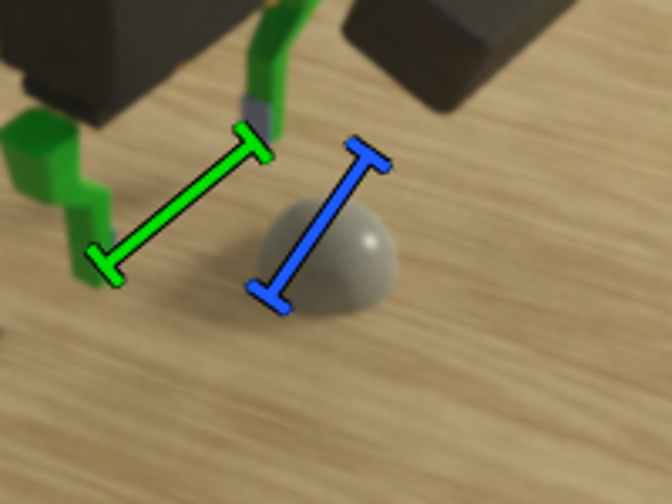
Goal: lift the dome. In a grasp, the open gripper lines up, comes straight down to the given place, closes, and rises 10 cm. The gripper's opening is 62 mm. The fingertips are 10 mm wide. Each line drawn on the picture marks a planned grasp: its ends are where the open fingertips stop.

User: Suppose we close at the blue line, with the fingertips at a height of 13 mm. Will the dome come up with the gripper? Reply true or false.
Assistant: false
